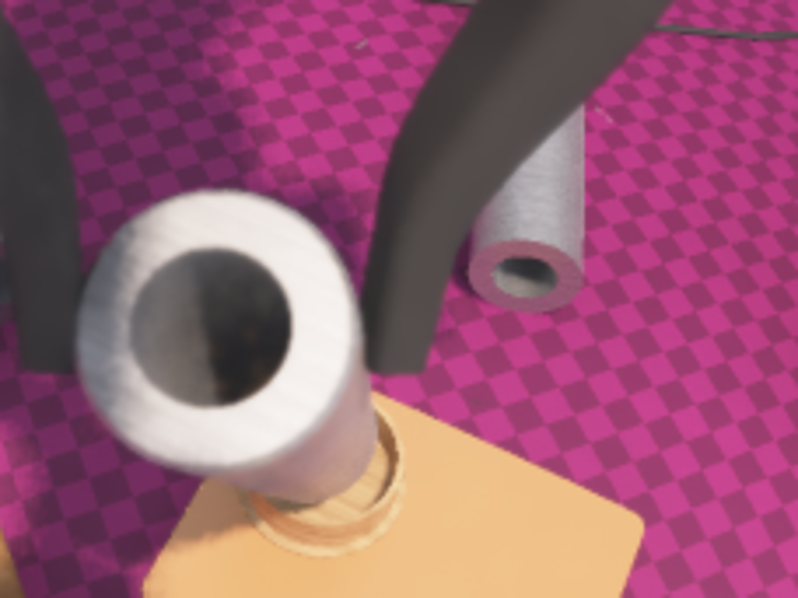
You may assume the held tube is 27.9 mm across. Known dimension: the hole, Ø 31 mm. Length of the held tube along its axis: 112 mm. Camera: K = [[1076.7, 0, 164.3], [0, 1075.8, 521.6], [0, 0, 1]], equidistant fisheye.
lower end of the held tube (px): (306, 432)
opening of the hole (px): (325, 452)
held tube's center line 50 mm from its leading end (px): (280, 402)
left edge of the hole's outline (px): (252, 442)
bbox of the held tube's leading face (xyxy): [237, 362, 377, 502]
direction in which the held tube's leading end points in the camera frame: [0.21, 0.01, 0.98]
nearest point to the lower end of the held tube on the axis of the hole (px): (330, 421)
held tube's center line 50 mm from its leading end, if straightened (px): (324, 280)
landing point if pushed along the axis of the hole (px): (303, 463)
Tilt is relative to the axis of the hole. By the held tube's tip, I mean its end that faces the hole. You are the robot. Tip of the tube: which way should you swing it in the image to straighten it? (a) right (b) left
b
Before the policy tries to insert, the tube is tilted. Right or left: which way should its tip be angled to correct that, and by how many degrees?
Left, 5 degrees
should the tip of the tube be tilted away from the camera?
no
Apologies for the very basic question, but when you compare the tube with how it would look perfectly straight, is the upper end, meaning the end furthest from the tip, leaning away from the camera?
No
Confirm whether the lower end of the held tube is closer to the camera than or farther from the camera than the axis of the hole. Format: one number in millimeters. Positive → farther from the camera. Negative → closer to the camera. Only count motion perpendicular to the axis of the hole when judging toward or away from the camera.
-3.2
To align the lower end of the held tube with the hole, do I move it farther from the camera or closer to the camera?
farther
